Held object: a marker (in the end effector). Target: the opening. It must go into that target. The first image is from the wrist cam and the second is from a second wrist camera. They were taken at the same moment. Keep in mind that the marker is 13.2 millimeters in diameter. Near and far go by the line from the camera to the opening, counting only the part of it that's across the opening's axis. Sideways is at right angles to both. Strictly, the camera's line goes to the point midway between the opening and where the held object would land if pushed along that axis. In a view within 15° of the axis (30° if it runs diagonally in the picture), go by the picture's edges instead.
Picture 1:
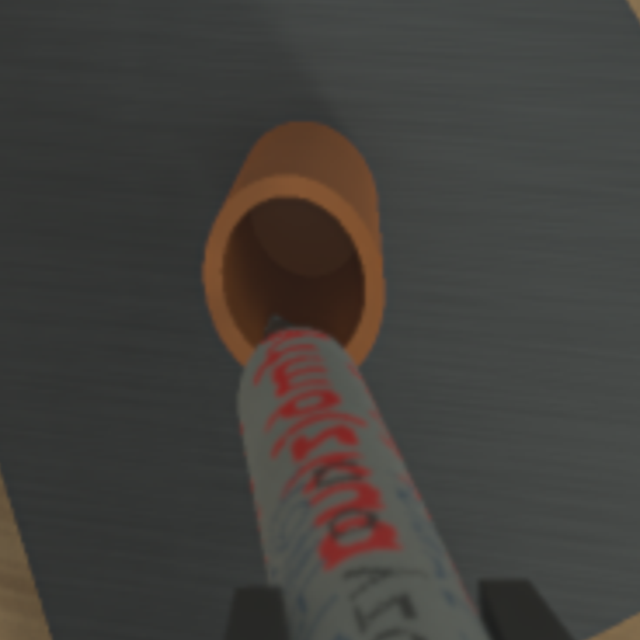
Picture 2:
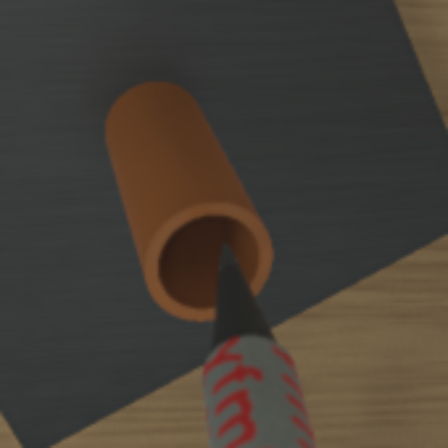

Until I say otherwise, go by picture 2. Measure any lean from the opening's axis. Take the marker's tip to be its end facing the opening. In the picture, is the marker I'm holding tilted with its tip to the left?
No
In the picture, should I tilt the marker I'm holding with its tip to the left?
Yes
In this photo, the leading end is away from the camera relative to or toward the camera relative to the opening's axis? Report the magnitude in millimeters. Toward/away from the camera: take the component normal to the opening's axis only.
Toward, 2.9 mm
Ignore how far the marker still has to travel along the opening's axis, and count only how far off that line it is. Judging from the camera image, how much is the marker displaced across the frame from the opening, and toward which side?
3.6 mm toward the right
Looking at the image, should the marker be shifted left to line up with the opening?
Yes
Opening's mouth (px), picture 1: (292, 279)
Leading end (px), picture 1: (275, 321)
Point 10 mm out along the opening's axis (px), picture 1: (288, 301)
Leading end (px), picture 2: (225, 247)
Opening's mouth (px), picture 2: (209, 262)
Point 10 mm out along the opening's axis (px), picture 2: (224, 299)
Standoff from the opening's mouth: 2.0 mm
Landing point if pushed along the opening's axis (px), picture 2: (222, 240)
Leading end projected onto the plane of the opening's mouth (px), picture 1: (276, 316)
